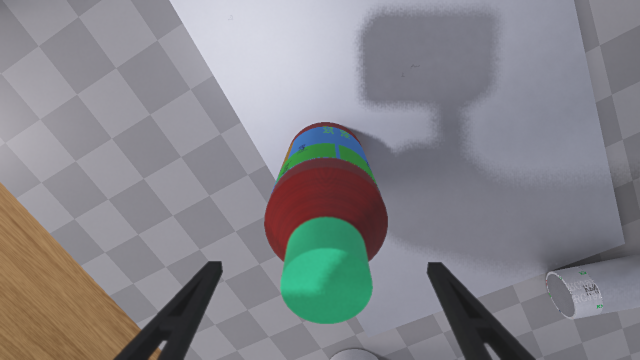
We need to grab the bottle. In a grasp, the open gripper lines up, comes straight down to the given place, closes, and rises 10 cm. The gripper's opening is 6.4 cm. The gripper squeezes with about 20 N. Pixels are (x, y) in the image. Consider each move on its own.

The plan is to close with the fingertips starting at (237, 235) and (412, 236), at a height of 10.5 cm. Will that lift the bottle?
Yes

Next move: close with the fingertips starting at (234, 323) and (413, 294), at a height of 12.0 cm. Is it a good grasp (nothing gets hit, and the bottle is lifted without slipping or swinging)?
No

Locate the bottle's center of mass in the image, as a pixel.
(325, 192)

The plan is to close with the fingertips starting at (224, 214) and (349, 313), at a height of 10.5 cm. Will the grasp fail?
Yes

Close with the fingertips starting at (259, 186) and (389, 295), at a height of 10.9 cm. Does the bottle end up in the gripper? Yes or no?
Yes

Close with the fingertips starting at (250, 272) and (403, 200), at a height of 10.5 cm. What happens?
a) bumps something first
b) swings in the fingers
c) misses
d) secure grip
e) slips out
d
